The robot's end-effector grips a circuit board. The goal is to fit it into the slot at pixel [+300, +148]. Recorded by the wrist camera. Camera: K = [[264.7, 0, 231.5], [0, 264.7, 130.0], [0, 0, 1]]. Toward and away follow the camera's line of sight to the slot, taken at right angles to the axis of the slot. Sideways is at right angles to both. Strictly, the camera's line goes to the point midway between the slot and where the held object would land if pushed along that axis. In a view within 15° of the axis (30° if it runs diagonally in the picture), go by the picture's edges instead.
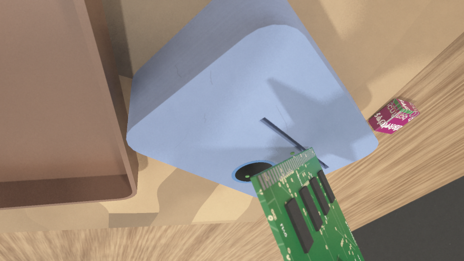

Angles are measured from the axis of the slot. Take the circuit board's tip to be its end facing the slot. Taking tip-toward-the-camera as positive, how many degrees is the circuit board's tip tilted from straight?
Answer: 29 degrees

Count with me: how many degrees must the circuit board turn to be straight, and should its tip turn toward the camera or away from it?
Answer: 29 degrees, away from the camera.

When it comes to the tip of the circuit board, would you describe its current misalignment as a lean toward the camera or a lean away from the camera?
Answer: Toward

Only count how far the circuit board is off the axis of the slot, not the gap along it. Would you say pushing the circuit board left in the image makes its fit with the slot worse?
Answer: Yes

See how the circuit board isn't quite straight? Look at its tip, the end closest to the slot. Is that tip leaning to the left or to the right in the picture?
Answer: Left

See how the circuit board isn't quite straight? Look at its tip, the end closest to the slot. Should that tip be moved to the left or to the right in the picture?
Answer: Right

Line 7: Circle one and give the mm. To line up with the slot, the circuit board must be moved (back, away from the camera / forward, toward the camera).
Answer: Back, away from the camera, 25.5 mm

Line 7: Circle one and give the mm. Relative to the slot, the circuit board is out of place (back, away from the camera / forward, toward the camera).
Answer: Forward, toward the camera, 25.5 mm
